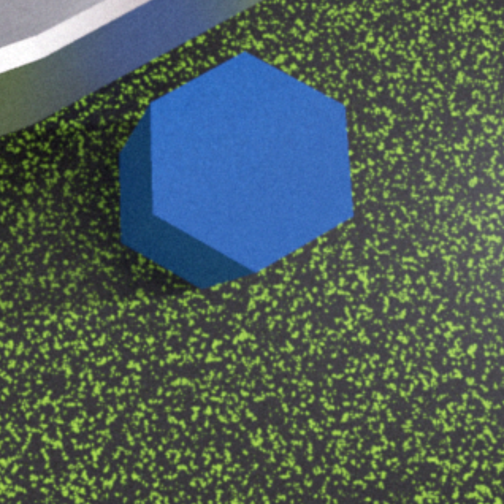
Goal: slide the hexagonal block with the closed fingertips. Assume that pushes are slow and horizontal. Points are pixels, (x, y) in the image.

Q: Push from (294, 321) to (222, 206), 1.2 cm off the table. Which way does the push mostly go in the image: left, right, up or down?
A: up

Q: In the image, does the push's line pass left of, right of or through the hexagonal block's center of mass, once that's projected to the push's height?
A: Through it

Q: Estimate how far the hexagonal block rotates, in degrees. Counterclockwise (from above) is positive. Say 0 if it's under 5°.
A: 0
